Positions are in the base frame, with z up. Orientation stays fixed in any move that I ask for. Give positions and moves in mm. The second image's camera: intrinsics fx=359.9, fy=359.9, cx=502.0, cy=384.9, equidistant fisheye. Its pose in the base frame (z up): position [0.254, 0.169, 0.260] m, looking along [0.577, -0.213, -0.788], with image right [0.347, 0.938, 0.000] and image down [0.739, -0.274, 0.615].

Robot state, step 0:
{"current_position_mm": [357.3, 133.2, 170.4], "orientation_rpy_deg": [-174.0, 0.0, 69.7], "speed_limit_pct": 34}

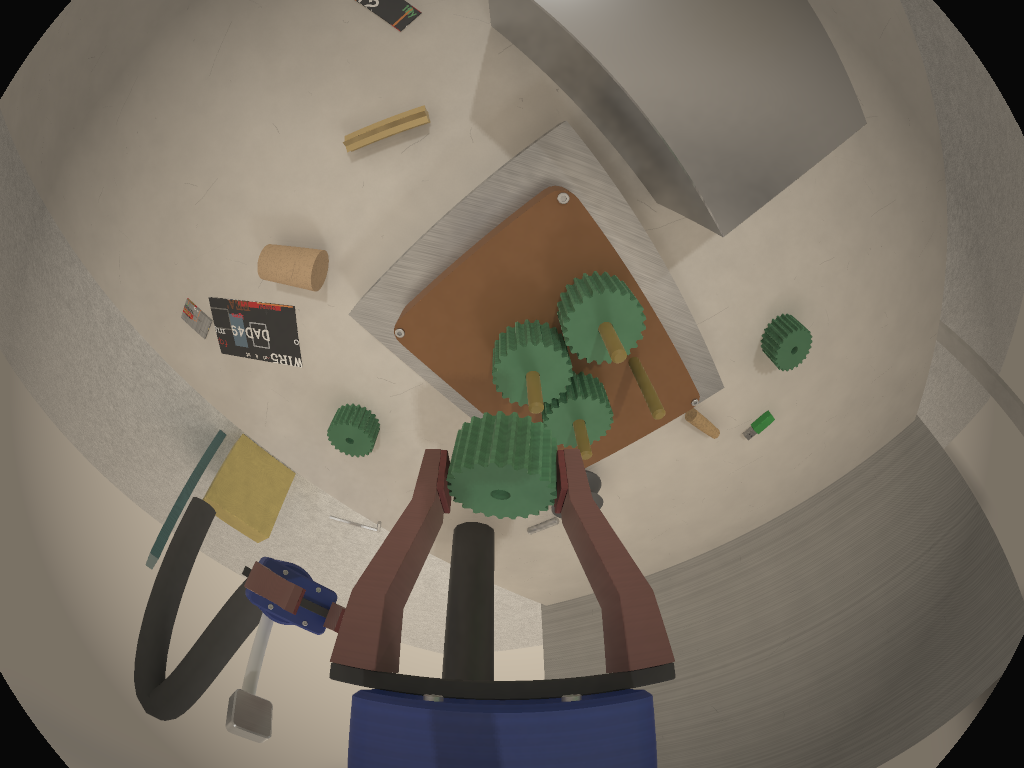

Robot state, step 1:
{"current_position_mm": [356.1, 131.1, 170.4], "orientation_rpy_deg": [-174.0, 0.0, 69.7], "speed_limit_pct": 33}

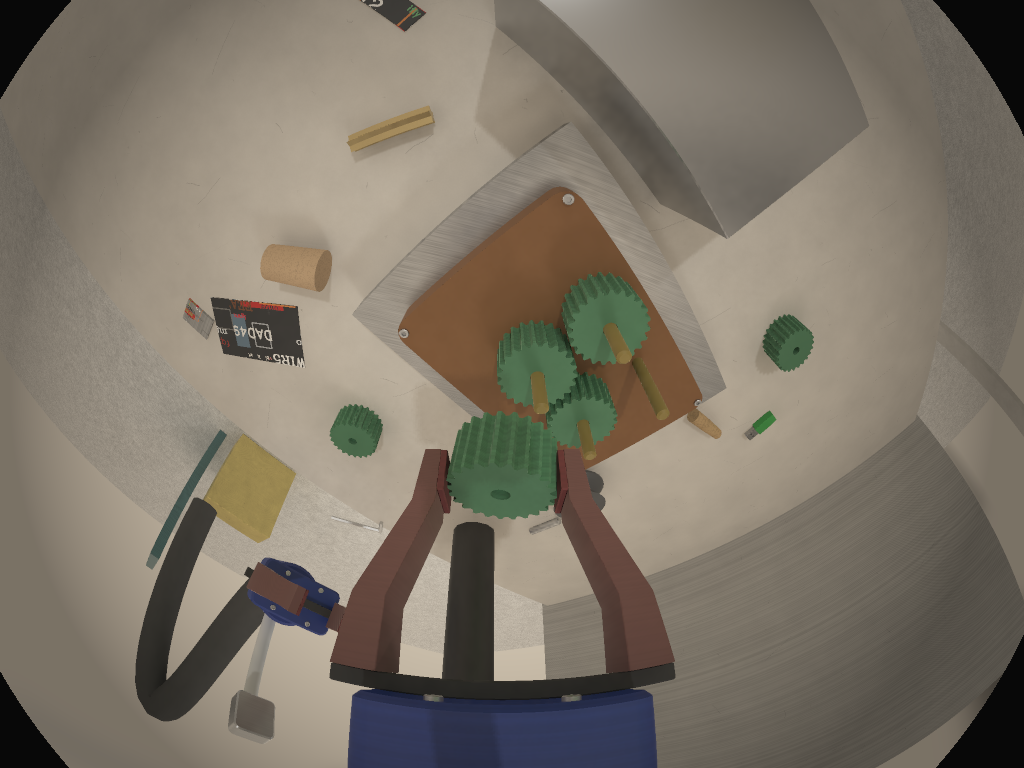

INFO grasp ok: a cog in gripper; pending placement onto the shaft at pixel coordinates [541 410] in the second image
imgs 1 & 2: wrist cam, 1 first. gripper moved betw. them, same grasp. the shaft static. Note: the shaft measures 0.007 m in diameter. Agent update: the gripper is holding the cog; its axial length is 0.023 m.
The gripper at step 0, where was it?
[357.3, 133.2, 170.4]

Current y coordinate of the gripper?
131.1

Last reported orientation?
[-174.0, 0.0, 69.7]
